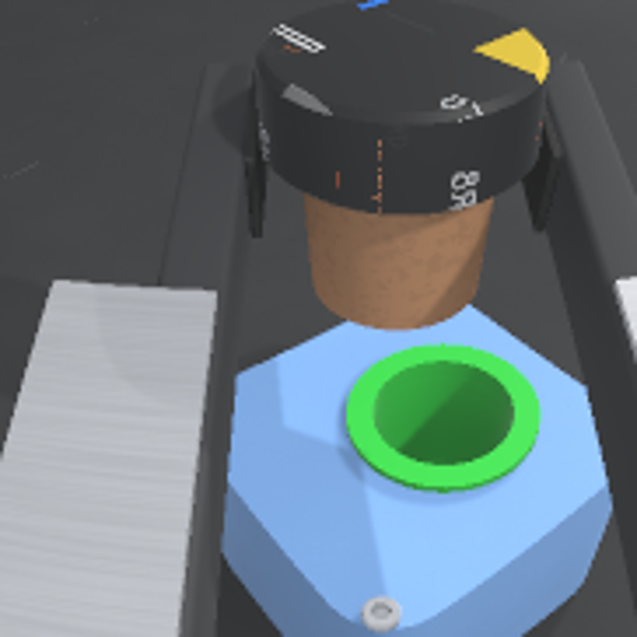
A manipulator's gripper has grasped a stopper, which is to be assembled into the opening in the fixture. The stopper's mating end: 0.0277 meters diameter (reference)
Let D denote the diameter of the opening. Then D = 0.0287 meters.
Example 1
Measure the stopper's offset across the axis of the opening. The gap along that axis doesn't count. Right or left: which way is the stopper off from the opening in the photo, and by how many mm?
Left, 9.6 mm
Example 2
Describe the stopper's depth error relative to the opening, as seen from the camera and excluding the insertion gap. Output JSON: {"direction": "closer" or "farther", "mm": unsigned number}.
{"direction": "closer", "mm": 13.7}
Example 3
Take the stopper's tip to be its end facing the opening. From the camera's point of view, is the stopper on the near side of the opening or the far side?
The near side.
